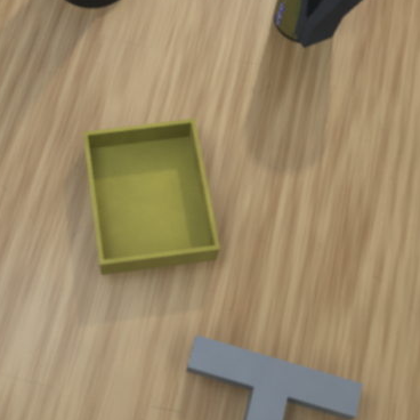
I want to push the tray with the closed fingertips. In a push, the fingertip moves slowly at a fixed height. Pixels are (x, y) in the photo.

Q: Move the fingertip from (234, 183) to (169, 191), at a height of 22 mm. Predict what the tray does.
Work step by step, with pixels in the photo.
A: In the photo, it goes mostly left.
The center of mass is at (148, 197). Projected to the push's height, it's at (149, 192).
The push's line passes through the center of mass.
Pushing left, through the center of mass, slides it with almost no turn.
Answer: It slides along with almost no turn.
